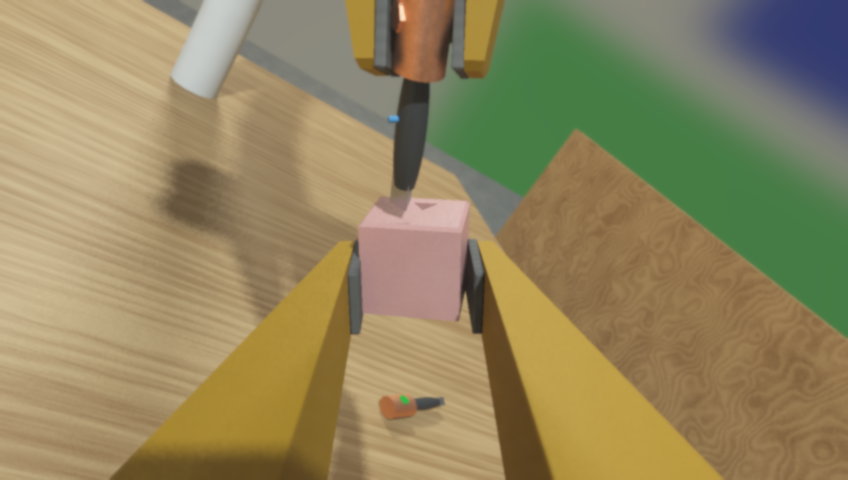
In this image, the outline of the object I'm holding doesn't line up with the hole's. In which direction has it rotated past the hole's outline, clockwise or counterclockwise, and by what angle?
Counterclockwise, 29.6°.
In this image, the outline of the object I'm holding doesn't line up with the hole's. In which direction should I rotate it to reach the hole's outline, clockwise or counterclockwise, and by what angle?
Clockwise, 29.6°.
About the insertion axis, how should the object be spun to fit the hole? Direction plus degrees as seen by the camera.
CW 29.6°
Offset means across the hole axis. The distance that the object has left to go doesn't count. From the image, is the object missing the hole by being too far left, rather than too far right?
Yes
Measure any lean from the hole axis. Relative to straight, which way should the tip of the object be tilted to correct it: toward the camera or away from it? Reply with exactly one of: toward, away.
toward
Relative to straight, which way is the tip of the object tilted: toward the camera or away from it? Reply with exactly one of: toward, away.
away
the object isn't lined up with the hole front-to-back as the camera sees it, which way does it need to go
back, away from the camera
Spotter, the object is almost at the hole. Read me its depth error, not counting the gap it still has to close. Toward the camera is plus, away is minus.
+9.5 mm
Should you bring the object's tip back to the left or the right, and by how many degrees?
The right, 6.5°
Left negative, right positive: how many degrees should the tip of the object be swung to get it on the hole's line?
6.5°
